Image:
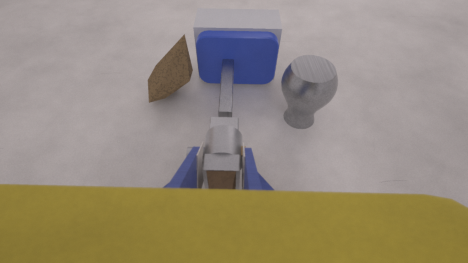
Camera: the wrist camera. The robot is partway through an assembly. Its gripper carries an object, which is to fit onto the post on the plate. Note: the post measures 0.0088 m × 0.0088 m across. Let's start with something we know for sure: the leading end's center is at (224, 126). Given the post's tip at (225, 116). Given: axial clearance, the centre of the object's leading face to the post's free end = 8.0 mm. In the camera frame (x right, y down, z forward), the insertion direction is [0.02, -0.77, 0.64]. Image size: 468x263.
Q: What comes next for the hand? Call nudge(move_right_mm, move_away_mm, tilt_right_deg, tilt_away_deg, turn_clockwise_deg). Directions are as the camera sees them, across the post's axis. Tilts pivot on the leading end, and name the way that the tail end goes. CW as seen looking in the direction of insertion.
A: nudge(0.0, 0.0, 0, 0, 0)
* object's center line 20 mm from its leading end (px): (223, 152)
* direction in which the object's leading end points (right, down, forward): [0.02, -0.77, 0.64]
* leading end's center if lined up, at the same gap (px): (224, 126)
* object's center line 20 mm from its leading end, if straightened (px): (223, 152)
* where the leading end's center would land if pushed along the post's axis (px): (225, 116)
